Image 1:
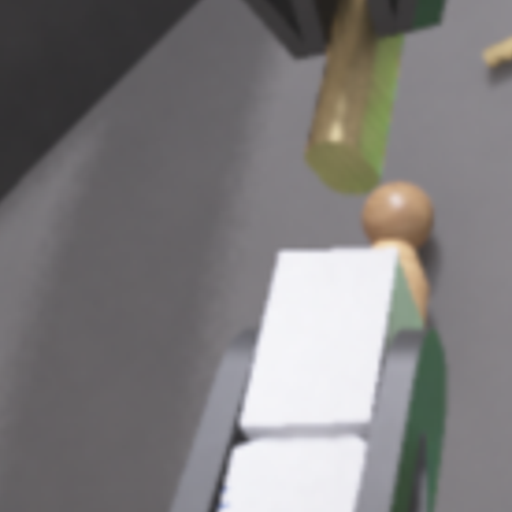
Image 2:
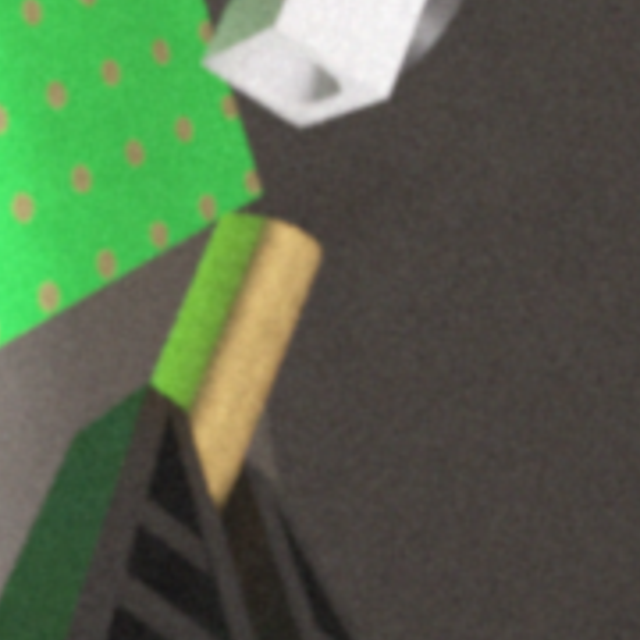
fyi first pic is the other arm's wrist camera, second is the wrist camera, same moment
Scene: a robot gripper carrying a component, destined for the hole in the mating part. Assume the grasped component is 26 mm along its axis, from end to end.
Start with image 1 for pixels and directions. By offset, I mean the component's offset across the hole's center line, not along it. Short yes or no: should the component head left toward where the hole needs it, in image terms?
No
